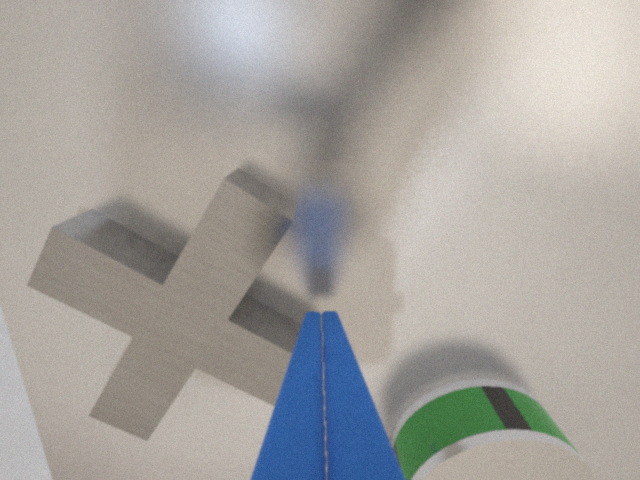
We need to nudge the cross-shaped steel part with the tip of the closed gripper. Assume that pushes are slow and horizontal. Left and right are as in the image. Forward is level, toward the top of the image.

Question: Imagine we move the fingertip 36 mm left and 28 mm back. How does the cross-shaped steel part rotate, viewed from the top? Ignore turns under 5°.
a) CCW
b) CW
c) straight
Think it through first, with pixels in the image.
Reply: The push goes from (321, 327) to (239, 383).
In the image, it goes mostly left.
The center of mass is at (190, 312). Projected to the push's height, it's at (184, 321).
The push's line passes below the center of mass.
Pushing left, below the center of mass, turns it clockwise.
Answer: b

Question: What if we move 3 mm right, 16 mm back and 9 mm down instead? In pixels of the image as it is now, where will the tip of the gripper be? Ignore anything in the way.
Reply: (327, 347)
